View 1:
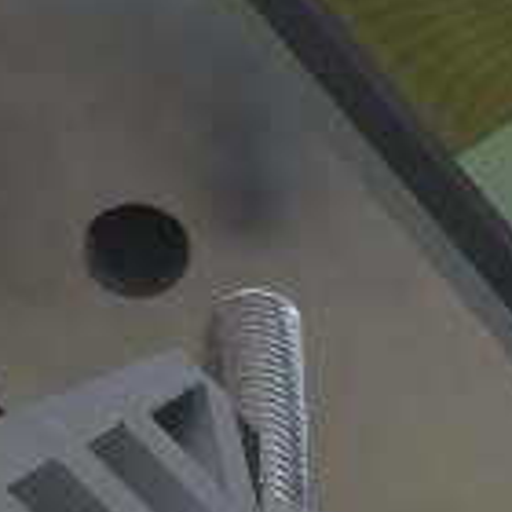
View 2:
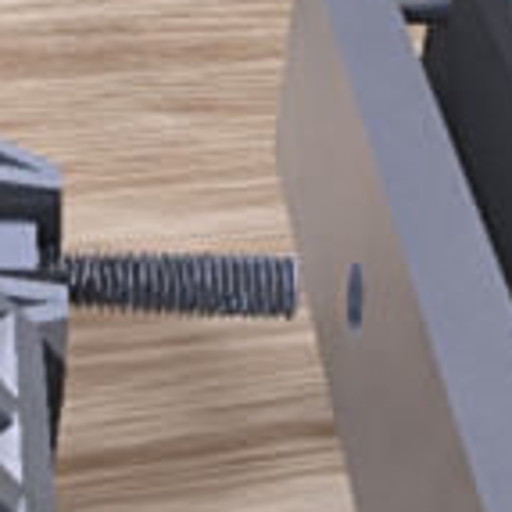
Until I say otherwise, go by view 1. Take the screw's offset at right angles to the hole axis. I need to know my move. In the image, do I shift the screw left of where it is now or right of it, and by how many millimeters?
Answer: Left of it, 7.3 mm
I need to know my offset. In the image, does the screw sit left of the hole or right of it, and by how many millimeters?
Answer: Right of it, 7.3 mm
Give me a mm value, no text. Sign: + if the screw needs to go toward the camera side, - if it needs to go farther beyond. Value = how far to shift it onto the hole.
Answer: 0.9
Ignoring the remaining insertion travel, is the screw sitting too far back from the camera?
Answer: Yes.
